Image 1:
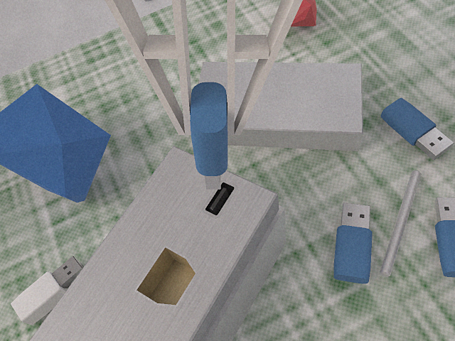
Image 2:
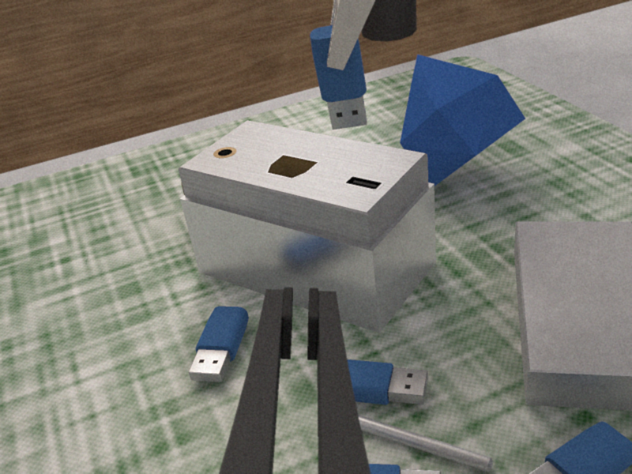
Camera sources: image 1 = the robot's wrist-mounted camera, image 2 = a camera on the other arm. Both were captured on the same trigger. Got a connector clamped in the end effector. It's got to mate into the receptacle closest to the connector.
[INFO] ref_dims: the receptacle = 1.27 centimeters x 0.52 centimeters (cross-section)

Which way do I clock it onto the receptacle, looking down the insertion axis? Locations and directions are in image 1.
Clockwise
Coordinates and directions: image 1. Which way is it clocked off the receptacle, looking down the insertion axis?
Counterclockwise
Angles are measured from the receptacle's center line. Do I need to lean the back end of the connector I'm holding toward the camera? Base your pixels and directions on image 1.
No.
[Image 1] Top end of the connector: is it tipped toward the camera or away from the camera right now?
toward
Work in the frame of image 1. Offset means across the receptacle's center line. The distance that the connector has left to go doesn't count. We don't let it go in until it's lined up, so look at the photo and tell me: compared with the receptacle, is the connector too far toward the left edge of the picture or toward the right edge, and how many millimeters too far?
Toward the right edge, 0.7 mm
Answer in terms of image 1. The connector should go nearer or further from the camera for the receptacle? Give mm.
Further, 3.3 mm.
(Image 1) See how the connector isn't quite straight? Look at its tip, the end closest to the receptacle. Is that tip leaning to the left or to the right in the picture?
Left
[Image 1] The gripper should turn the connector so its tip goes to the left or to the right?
So the tip goes to the right.
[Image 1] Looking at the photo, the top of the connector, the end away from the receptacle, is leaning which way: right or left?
right
